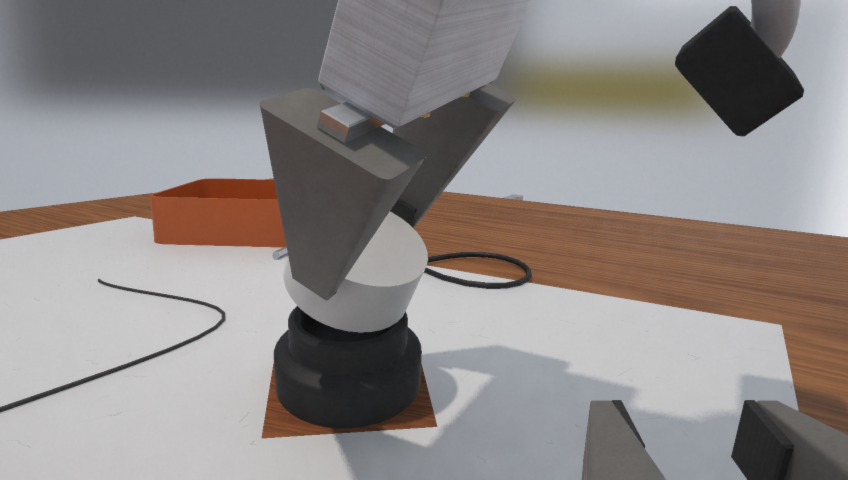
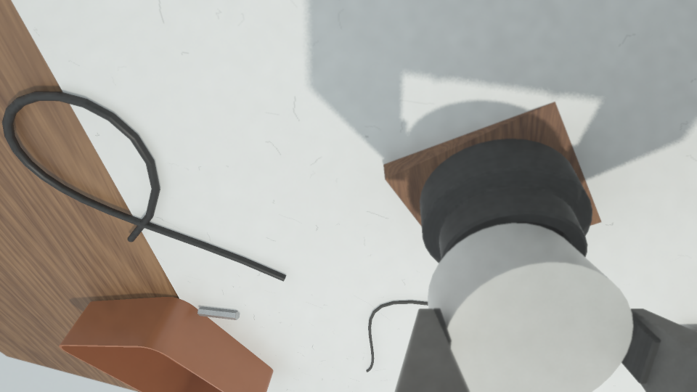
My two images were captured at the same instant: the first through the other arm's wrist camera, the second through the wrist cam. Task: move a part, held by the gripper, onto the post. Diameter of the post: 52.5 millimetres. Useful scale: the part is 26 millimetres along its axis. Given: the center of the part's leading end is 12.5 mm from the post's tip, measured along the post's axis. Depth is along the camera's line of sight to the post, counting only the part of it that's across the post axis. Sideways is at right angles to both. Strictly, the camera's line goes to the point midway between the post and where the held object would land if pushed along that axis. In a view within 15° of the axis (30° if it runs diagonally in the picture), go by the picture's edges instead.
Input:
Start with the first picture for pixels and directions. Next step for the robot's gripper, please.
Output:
Swing the part's back end 15° left and 16° away from the camera, pivoting on its leading end. Move the part 5 mm towards the camera. Then push it straight on.
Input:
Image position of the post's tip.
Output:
[348, 315]
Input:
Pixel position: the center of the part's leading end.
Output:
[347, 284]
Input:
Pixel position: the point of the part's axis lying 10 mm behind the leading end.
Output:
[353, 267]
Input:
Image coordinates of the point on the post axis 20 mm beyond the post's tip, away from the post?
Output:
[348, 274]
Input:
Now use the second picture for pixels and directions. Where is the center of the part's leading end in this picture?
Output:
[505, 293]
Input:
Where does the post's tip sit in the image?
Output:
[512, 261]
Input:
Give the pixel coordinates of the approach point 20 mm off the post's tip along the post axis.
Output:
[525, 307]
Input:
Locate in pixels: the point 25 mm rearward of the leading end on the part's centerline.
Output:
[535, 341]
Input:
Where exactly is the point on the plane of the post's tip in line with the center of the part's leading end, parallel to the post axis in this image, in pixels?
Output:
[498, 266]
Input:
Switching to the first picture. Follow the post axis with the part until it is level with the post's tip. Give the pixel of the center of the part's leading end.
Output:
[347, 309]
